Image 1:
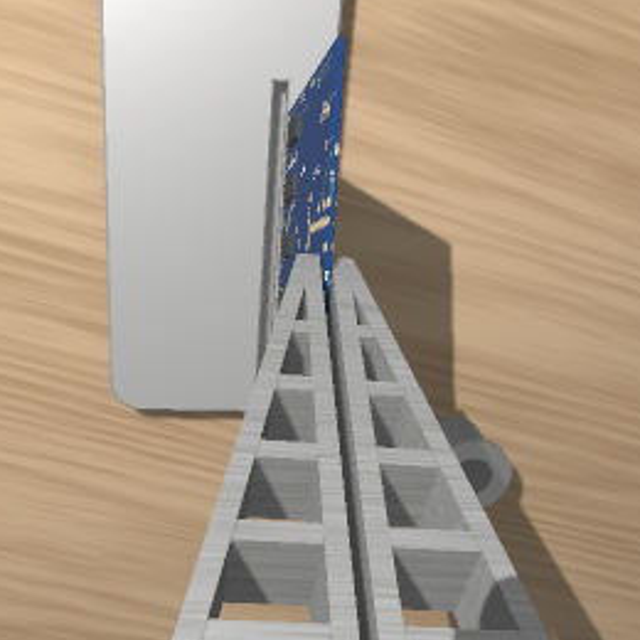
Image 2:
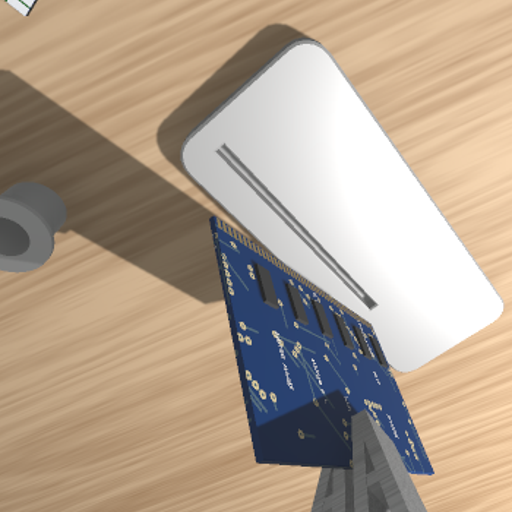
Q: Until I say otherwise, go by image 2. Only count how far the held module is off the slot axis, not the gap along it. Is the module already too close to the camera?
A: Yes

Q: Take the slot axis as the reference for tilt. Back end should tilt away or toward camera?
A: toward

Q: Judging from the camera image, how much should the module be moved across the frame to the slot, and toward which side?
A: 1 mm toward the right

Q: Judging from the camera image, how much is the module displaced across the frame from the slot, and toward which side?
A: 1 mm toward the left

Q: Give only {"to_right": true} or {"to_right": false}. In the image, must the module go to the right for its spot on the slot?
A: {"to_right": true}

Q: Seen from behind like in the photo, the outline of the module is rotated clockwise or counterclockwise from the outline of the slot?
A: clockwise

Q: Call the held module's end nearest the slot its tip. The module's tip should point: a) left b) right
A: b
